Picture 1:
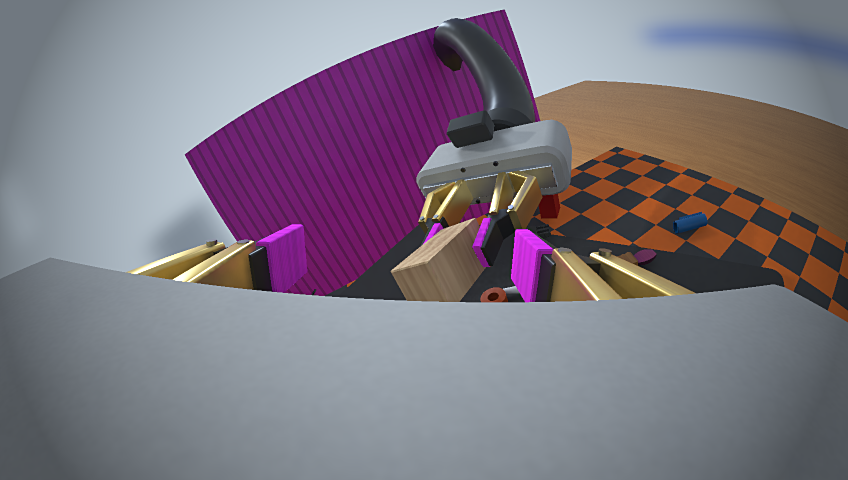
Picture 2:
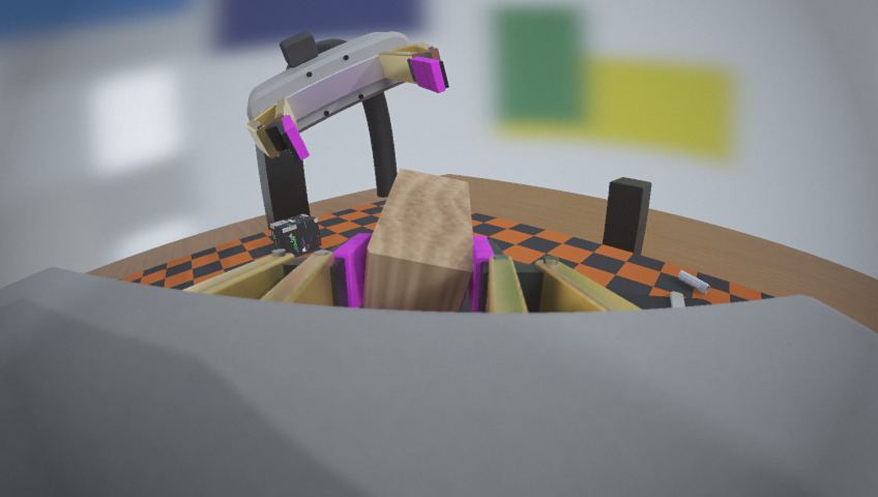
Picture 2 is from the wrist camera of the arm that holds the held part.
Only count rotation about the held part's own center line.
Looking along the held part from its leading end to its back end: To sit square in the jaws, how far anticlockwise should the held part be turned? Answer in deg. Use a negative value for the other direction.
-12
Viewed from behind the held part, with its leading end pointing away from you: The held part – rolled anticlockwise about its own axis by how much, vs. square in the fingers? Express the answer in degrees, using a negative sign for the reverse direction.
-12
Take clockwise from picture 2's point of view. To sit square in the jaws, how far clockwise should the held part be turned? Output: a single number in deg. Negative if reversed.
-12
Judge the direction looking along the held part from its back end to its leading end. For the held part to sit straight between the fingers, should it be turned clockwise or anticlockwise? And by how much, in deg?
12 degrees anticlockwise
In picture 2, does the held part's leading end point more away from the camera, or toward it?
away
